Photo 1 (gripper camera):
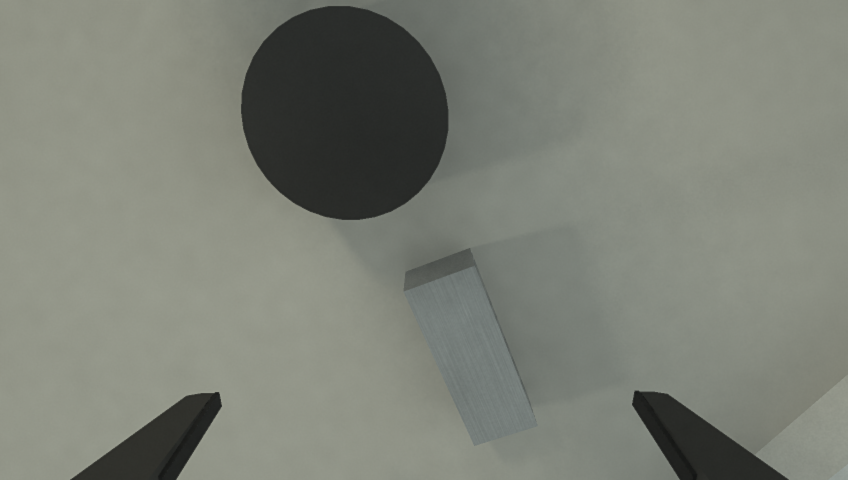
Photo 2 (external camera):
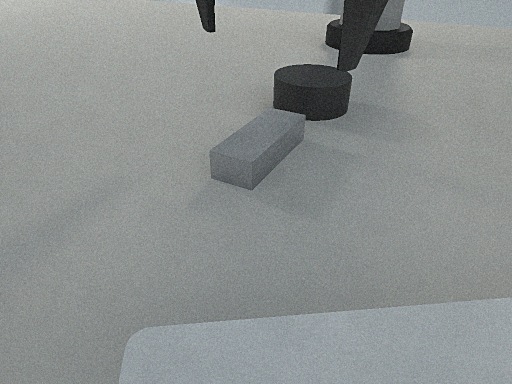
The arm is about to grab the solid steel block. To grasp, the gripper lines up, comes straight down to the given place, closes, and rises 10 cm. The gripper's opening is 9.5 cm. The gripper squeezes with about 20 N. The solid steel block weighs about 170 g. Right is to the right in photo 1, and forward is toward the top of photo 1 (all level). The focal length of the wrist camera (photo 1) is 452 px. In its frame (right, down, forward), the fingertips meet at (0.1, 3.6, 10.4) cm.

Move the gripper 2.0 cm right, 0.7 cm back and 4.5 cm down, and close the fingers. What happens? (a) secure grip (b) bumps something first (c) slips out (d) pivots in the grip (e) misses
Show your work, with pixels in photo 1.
Open fingertips: (343, 325) and (632, 324)
Their height above the table: 0.7 cm
Way in: clear.
The fingers overlap it by 0.8 cm from their tips.
Width at the pads: 2.3 cm
Once gripped, the pads press on it about 15° from head-on.
Weight: about 170 g
Center of mass: (472, 349), 0.9 cm horizontally from the middle of where it's gripped
The pads can hold that.
Answer: a
